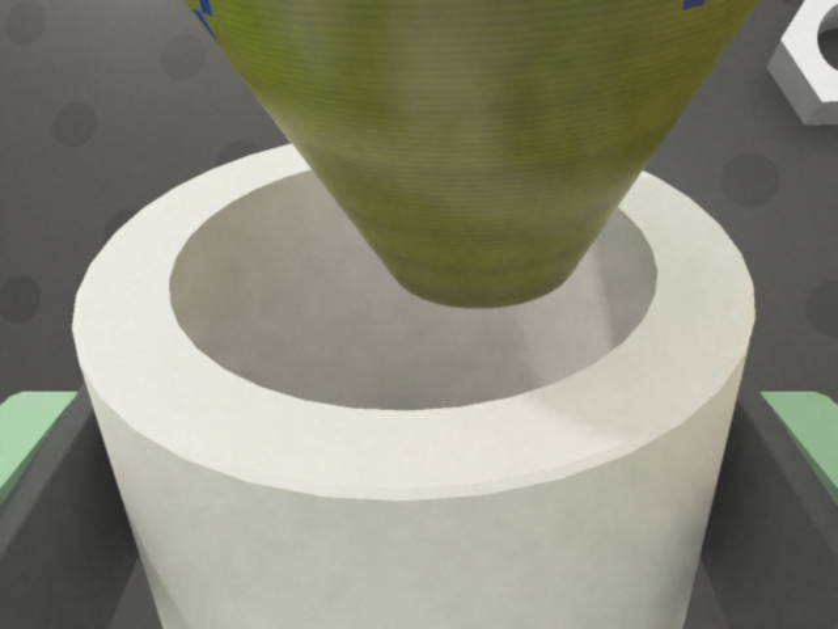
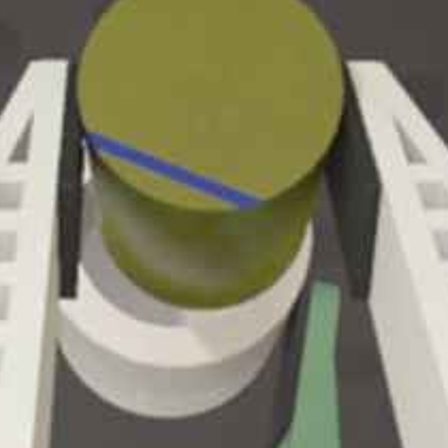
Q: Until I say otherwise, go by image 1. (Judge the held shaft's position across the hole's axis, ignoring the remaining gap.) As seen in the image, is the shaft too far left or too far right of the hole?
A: Too far right

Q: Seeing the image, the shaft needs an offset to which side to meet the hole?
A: The left

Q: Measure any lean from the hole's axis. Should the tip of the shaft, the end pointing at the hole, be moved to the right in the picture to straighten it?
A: No

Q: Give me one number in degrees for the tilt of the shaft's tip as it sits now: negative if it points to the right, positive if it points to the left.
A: -2°

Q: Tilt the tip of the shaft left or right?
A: Left

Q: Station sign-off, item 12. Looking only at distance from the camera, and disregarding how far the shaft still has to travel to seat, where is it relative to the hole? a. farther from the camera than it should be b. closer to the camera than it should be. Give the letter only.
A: b
